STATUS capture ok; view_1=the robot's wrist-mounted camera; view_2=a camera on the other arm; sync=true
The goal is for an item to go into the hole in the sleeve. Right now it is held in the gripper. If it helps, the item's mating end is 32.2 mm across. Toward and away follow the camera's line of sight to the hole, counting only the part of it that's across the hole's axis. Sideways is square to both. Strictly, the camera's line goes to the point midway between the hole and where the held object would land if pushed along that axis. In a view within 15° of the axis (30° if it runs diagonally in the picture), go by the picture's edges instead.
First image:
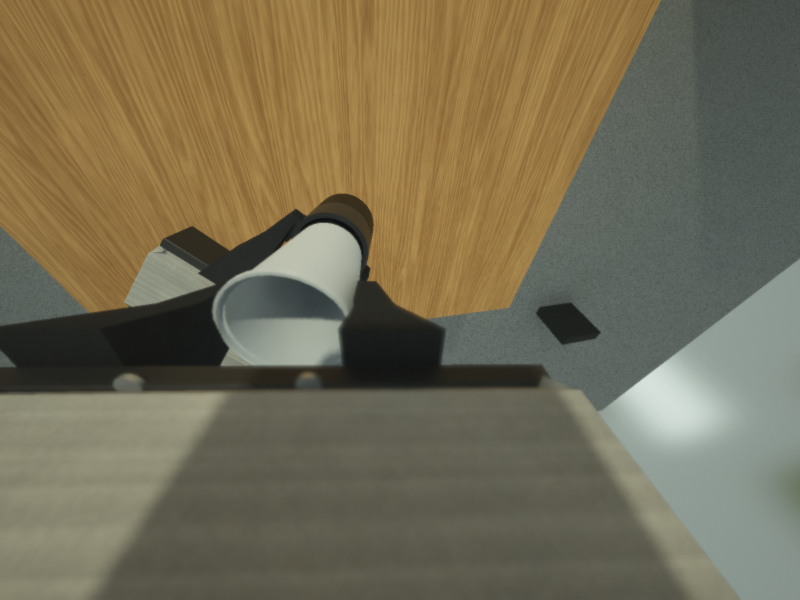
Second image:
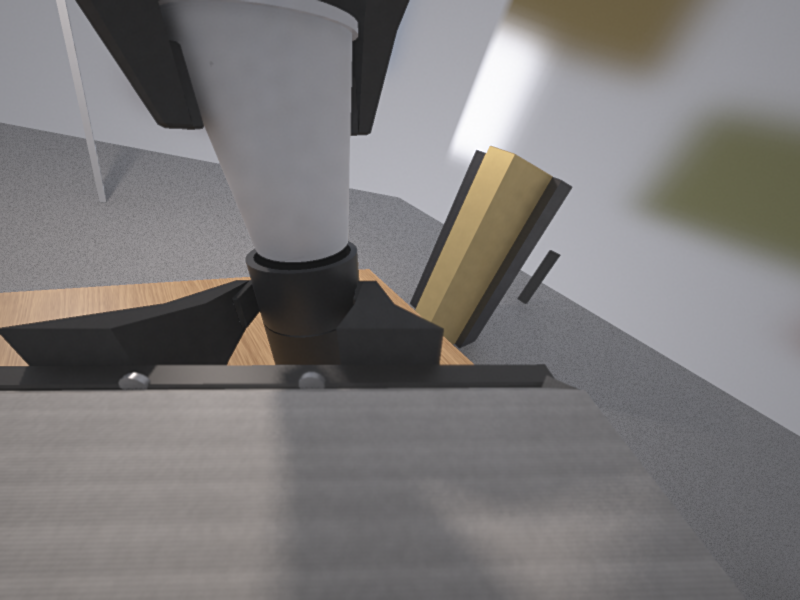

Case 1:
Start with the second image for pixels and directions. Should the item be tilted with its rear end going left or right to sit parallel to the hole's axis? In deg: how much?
Right, 1°
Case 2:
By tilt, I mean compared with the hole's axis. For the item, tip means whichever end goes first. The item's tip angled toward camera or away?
away
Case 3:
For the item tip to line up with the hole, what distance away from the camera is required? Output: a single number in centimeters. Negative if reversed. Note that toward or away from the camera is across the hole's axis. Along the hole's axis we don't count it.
-0.02
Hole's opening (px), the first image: (329, 251)
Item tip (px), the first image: (329, 254)
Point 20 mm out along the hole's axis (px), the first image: (321, 267)
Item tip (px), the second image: (303, 241)
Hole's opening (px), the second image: (304, 251)
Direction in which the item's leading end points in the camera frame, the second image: [-0.04, 0.81, 0.58]
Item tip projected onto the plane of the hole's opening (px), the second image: (305, 251)
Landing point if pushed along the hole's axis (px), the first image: (330, 251)
